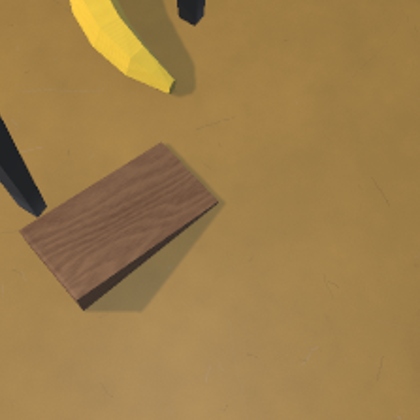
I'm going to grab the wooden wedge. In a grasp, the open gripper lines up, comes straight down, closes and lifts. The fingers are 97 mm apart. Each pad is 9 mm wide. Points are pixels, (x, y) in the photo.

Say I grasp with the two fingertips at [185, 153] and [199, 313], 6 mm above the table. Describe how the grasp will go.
It slips out of the fingers as they lift.
